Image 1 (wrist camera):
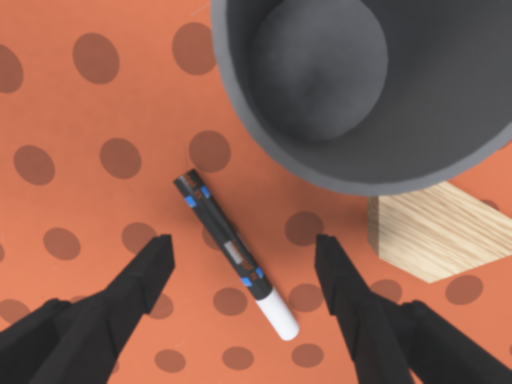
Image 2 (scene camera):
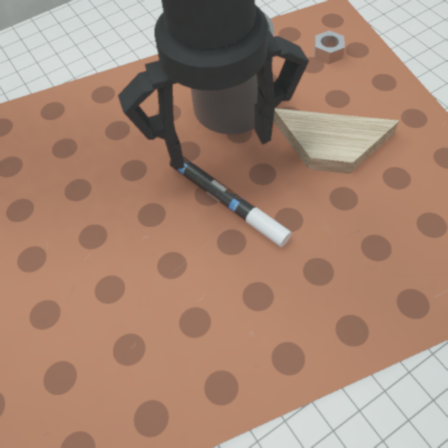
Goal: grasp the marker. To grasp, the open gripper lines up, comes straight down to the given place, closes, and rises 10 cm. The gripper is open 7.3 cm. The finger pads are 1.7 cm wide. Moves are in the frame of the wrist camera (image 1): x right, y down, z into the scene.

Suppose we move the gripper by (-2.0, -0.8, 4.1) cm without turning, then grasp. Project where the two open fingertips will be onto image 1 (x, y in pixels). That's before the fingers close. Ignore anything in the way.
(164, 225) and (271, 224)

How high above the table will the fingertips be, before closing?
0.4 cm

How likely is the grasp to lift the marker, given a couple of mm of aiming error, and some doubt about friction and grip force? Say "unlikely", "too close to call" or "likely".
likely

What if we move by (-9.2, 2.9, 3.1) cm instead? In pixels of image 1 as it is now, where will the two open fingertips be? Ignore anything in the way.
(44, 285) and (157, 285)

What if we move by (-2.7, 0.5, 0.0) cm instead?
(122, 260) and (262, 260)
